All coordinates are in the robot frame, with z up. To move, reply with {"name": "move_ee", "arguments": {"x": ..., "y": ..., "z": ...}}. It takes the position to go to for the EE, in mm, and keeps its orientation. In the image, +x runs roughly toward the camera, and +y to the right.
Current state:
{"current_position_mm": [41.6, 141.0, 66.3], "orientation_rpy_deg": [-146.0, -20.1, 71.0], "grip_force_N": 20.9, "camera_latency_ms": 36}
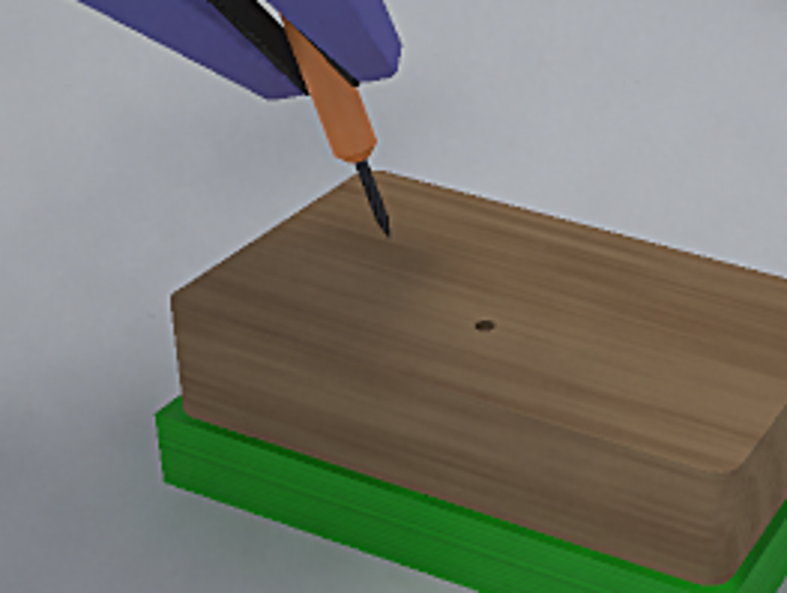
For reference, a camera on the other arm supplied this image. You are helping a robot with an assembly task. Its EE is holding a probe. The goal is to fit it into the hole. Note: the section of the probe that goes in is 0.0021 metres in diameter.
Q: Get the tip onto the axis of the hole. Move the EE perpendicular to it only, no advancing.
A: {"name": "move_ee", "arguments": {"x": 55.7, "y": 156.6, "z": 66.3}}

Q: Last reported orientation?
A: [-146.0, -20.1, 71.0]
